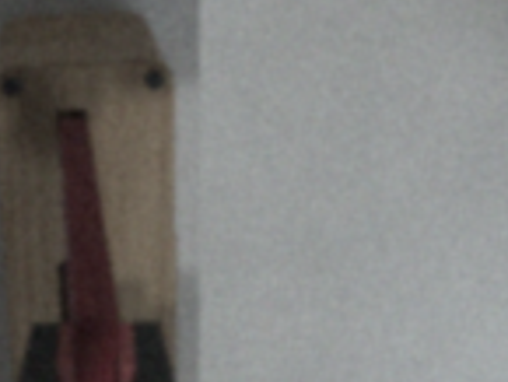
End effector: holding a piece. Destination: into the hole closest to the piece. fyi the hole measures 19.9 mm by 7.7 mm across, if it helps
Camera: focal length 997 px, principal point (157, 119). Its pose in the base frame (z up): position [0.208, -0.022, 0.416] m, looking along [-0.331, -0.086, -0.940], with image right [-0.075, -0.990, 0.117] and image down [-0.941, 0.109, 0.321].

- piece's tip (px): (74, 154)
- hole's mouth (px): (73, 144)
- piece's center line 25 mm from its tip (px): (78, 191)
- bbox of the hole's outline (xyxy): [57, 108, 89, 179]
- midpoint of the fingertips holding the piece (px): (96, 353)
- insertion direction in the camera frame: [-0.12, -0.32, 0.94]
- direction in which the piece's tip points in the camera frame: [-0.12, -0.32, 0.94]
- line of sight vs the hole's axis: 20°
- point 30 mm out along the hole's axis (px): (78, 187)
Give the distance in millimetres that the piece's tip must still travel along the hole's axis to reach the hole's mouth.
Hard to tell at this size: probably 0 to 24 mm. A closer look would help.
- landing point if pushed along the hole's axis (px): (73, 147)
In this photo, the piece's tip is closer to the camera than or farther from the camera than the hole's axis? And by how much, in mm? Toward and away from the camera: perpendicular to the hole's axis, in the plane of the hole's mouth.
0.8 mm farther
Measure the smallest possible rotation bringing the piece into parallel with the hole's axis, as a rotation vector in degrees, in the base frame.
[0, 0, 0]
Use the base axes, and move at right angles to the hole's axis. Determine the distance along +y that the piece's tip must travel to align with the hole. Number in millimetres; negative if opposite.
-0.1
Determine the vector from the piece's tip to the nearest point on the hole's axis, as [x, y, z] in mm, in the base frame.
[0.8, -0.1, 0.0]
